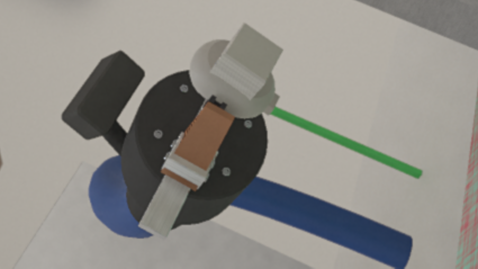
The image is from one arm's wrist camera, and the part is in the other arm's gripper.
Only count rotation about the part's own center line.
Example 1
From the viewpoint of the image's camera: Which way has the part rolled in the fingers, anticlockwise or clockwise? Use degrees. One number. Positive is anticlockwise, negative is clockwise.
-4
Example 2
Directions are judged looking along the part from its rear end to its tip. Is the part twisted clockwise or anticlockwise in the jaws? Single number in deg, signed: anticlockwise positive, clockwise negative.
4
